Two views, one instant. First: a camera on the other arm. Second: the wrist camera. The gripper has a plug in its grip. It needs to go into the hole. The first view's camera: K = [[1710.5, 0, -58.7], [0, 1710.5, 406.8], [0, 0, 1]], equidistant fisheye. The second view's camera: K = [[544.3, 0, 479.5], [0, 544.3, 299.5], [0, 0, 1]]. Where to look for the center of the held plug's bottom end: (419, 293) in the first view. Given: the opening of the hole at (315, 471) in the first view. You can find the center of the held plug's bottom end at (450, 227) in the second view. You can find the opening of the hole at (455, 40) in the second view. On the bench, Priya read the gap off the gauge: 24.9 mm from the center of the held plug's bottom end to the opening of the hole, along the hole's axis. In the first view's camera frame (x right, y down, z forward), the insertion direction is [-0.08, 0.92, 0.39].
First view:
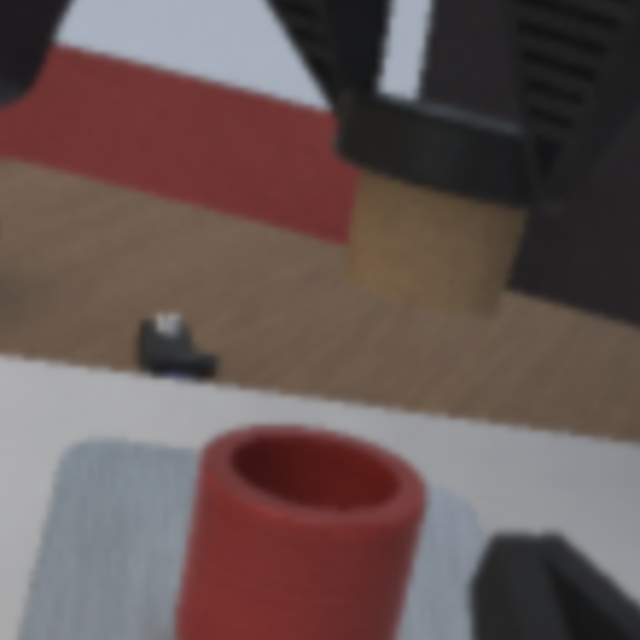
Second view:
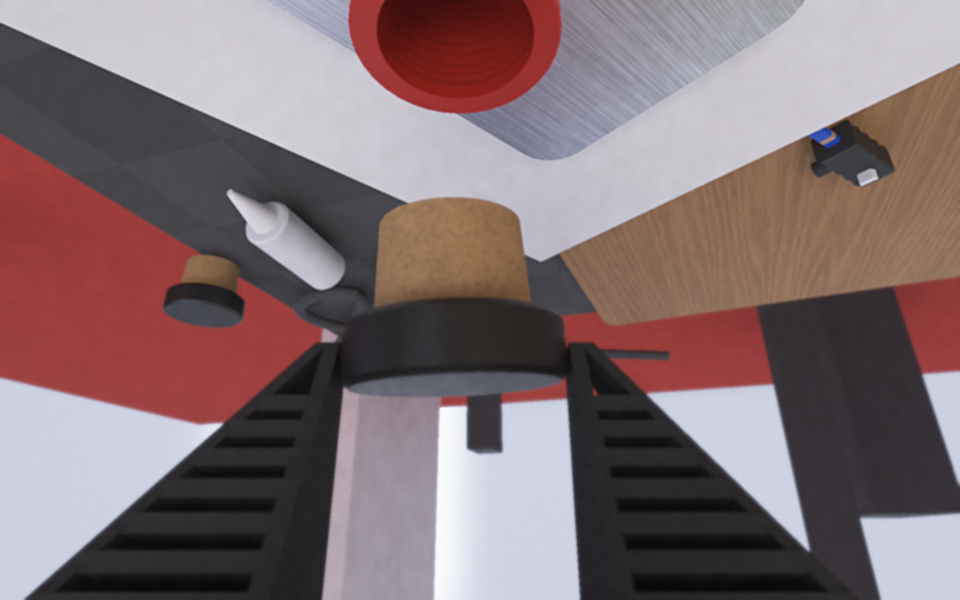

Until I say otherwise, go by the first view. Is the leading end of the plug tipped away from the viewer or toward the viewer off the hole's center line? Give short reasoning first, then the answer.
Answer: If it were straight, the plug would be seen about 73° from end-on
It's seen about 81° from end-on
Its tail end leans 81 - 73 = 8° away from the viewer, so its leading end points toward the viewer
So: Toward
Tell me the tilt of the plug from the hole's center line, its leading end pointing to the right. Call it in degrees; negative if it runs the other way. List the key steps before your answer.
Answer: Leading end at (419, 293)
20 mm back along its center line: (453, 151)
If it were straight, that would be at (444, 152)
The difference has a component of 9.0 px to the right
At about 7.36 px/mm, that's 9.0 / 7.36 = 1.2 mm
Its tail end leans asin(1.2 / 20) = 3° that way, so its leading end points to the left
So: -3
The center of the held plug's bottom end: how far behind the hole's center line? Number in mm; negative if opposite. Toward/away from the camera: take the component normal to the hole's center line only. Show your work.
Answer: The first view: leading end at (419, 293), hole at (315, 471)
The second view: leading end at (450, 227), hole at (455, 40)
Let g be the gap along the axis, d the offset away from the first view's camera, and s the offset to the right in the first view
s ≈ 9.7 mm
In the first view it looks 26.6 mm out along the axis: 0.92 g + 0.4 d - 0.01 s = 26.6
In the second view it looks -0.1 mm across the axis (right is positive): 0.7 d - 0.71 s = -0.1
Solving: g = 24.8 mm, d = 9.7 mm
So: 9.7
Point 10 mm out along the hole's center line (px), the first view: (327, 404)
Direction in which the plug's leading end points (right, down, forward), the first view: [-0.18, 0.94, 0.28]
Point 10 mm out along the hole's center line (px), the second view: (454, 90)
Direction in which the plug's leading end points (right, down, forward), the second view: [-0.05, -0.97, 0.26]
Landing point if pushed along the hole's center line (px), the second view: (453, 105)
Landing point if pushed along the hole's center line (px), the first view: (387, 457)
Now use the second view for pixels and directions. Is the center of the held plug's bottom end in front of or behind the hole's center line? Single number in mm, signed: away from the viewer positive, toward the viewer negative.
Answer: 13.7
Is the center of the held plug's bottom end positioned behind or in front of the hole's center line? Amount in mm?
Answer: Behind, 13.7 mm
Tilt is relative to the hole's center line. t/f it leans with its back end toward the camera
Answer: false
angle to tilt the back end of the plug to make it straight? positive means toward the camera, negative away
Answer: +8°
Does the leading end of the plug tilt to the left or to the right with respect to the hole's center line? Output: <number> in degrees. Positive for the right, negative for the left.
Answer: -3
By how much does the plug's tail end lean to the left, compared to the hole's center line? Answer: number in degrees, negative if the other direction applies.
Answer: -3
